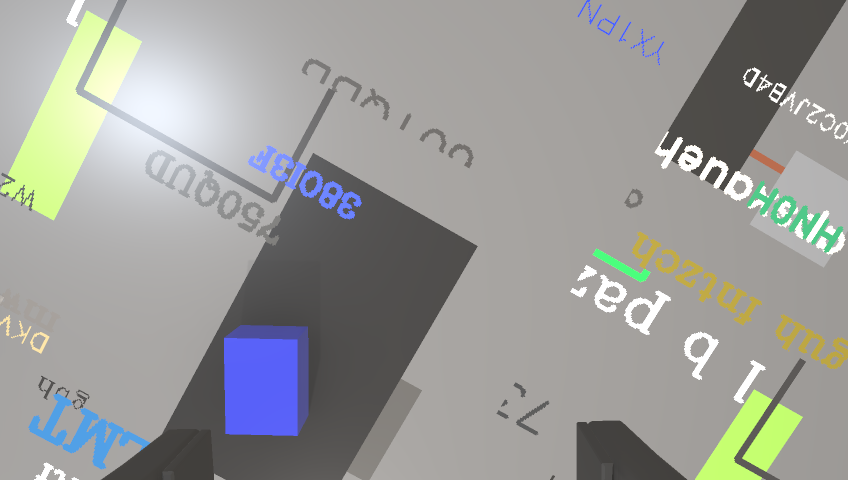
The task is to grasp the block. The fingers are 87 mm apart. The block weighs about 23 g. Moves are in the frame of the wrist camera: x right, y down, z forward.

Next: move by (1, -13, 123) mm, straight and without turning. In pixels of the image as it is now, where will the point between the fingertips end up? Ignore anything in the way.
(411, 331)

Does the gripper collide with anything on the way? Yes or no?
Yes

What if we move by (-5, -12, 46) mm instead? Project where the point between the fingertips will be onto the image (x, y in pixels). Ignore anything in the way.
(385, 375)

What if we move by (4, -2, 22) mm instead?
(413, 431)
